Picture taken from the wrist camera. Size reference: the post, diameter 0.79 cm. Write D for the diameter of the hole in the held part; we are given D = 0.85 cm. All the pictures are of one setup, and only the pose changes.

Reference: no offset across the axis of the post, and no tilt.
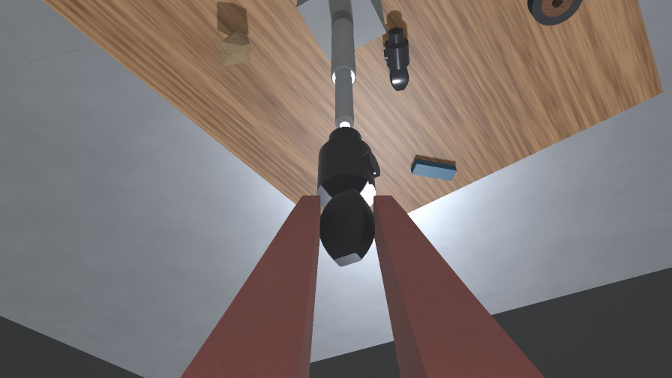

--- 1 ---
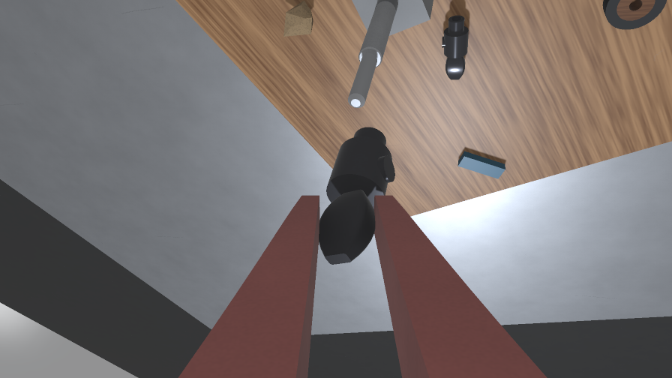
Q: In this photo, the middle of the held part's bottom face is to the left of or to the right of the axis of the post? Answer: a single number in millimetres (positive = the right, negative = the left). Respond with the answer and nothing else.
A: 10.1
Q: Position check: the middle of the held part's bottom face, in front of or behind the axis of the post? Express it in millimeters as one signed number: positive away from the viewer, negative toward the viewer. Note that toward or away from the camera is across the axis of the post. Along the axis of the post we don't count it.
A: -4.3
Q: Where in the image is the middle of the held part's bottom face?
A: (369, 139)
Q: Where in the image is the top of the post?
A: (355, 103)
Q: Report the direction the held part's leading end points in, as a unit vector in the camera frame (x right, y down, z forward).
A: [0.22, -0.70, 0.68]

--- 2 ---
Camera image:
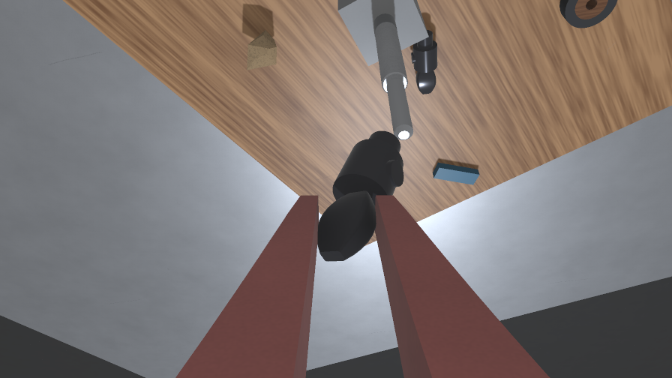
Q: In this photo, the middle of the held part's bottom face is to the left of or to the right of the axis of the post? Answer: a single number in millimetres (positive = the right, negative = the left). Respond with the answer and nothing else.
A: -8.0
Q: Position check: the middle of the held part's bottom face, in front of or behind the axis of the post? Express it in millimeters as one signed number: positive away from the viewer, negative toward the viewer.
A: 0.4
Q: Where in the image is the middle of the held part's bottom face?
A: (384, 144)
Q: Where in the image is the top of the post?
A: (404, 135)
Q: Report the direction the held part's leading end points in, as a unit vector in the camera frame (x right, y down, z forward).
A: [0.35, -0.66, 0.67]

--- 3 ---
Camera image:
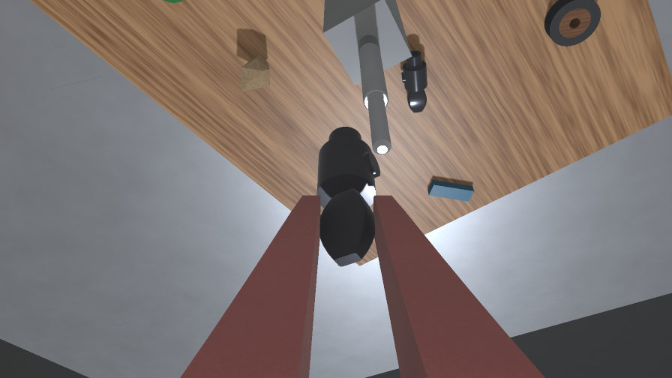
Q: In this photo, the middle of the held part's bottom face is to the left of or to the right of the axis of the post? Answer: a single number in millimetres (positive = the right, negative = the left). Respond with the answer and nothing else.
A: -14.6
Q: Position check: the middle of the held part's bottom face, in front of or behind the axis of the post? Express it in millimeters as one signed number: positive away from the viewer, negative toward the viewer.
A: -7.6
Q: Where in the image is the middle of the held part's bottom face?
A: (345, 139)
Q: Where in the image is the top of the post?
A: (382, 149)
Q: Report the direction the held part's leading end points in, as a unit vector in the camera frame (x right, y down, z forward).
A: [0.00, -0.71, 0.70]

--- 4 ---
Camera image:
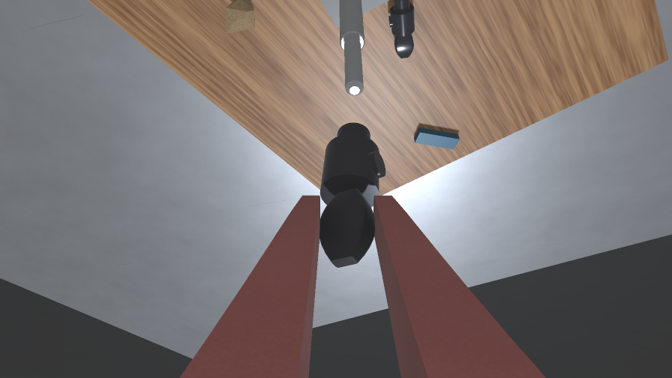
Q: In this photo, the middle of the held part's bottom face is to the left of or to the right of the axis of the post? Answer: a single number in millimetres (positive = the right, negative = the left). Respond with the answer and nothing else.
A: -1.1
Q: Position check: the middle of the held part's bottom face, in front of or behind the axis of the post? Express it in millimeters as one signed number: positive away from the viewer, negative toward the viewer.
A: 4.2
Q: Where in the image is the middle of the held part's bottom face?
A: (353, 134)
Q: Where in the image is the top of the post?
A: (354, 90)
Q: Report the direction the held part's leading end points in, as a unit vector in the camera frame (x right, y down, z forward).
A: [0.08, -0.75, 0.66]

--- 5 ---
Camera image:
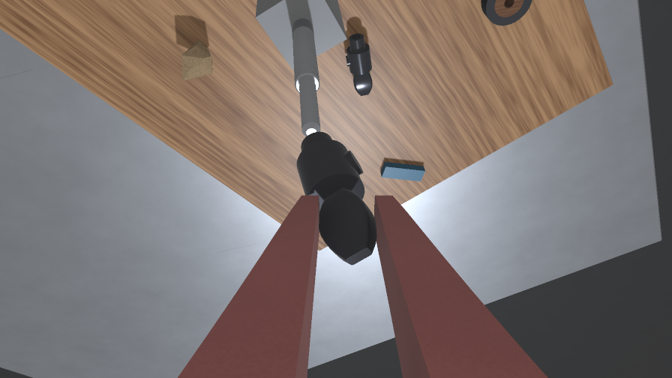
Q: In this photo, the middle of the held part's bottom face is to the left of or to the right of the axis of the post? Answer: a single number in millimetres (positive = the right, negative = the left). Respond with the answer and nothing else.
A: 1.7
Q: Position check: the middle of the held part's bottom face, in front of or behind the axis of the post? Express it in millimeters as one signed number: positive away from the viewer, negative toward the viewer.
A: 0.0
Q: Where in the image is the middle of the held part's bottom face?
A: (316, 145)
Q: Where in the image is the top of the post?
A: (311, 132)
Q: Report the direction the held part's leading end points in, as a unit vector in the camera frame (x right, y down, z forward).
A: [-0.25, -0.65, 0.71]

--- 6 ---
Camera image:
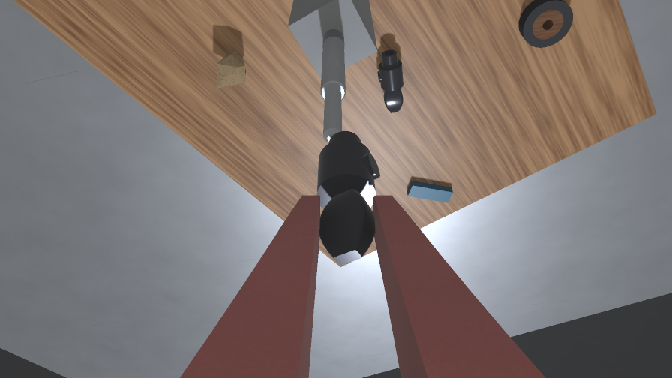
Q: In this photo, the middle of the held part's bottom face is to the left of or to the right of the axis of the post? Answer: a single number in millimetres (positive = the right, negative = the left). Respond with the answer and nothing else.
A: 5.0
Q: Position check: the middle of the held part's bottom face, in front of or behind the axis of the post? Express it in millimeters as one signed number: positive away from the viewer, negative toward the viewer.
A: 0.1
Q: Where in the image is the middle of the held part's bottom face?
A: (344, 144)
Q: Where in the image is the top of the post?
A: (332, 138)
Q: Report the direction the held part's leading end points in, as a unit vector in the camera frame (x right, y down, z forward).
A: [0.00, -0.66, 0.75]

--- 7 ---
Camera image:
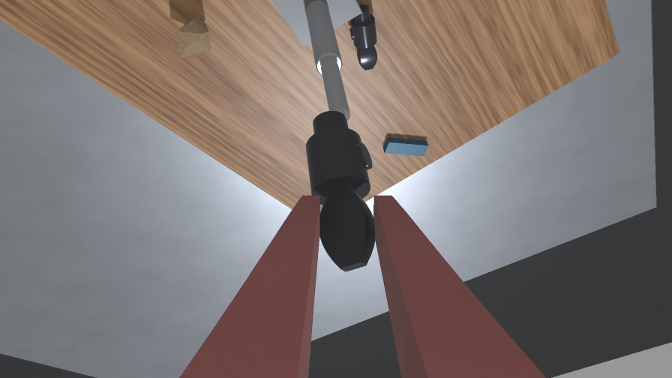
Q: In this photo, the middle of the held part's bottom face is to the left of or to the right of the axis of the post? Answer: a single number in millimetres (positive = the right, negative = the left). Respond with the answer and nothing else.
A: -4.5
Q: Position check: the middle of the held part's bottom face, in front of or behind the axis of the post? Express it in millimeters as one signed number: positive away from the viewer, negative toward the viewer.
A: -2.3
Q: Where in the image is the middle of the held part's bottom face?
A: (329, 121)
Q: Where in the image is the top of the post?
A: (341, 119)
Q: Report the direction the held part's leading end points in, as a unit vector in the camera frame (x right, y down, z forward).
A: [-0.13, -0.86, 0.50]
